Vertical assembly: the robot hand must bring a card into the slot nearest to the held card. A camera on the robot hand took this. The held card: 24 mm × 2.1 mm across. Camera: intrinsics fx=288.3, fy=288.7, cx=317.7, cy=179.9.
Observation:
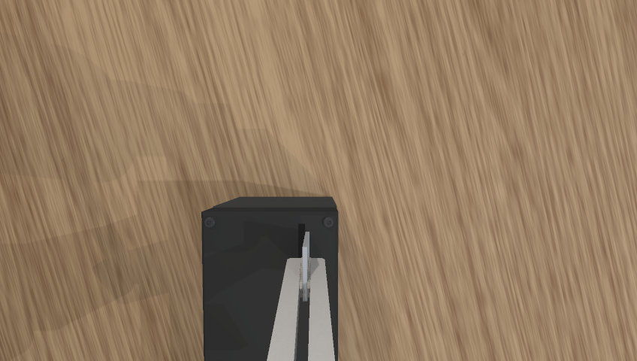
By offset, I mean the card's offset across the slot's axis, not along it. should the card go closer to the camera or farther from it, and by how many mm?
closer to the camera, 2.6 mm

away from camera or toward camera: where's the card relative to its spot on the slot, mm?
away from camera, 2.6 mm

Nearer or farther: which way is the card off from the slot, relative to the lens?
Farther

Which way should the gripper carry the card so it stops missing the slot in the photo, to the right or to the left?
It should carry it to the left.
